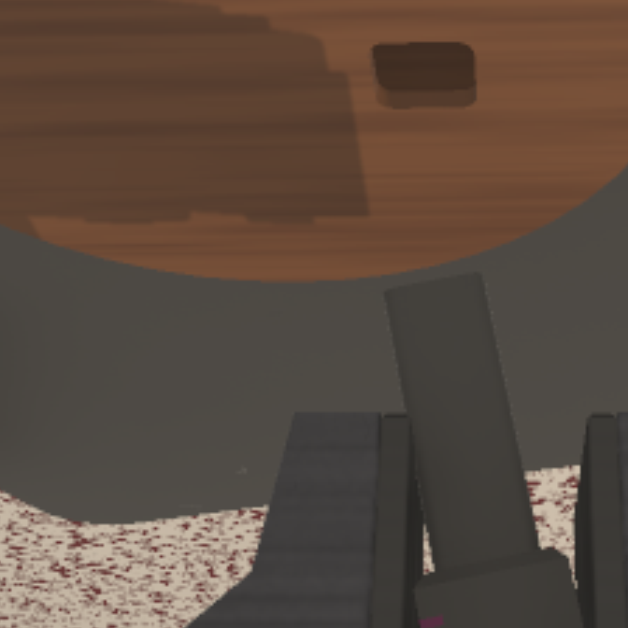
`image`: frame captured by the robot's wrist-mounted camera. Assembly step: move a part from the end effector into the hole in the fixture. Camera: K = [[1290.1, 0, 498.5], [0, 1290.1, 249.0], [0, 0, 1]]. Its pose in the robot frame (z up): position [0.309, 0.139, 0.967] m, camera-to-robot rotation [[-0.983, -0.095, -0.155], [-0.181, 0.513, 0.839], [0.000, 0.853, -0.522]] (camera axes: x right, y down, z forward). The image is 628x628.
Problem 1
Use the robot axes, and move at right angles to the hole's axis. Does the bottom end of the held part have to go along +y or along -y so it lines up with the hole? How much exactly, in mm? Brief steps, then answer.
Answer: Move right ≈ -1.4 mm, along [-0.99, -0.12, 0.00]
Move to the far side ≈ -10.0 mm, along [-0.12, 0.99, 0.00]
y: -1.4 × -0.12 + -10.0 × 0.99 = -9.7 mm
Answer: 9.7 mm -y
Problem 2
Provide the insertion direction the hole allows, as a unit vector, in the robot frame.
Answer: [0.00, 0.00, -1.00]
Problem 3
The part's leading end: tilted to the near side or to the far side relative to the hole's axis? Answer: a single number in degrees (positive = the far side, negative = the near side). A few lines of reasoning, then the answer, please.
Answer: If it were straight, the part would be seen about 61° from end-on
It's seen about 75° from end-on
Its tail end leans 75 - 61 = 14° to the far side, so its leading end points to the near side
Answer: -14
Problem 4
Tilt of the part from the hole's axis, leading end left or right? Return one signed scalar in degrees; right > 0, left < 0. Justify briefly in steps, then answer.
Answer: Leading end at [434, 293]
20 mm back along its center line: [481, 534]
If it were straight, that would be at [427, 525]
The difference has a component of 56.5 px right
At about 13.0 px/mm, that's 56.5 / 13.0 = 4.3 mm
Its tail end leans asin(4.3 / 20) = 12° that way, so its leading end points left
Answer: -12
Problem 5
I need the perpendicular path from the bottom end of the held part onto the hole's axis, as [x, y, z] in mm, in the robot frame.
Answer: [2.6, -9.7, 0.0]
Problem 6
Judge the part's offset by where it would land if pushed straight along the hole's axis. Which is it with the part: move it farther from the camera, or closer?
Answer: Move it closer to the camera, 10.0 mm.
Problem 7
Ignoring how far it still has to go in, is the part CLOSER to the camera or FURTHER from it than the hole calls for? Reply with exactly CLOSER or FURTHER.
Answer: FURTHER
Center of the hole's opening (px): [424, 76]
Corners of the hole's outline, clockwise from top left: [366, 43], [473, 41], [477, 107], [377, 109]
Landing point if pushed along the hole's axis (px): [438, 148]
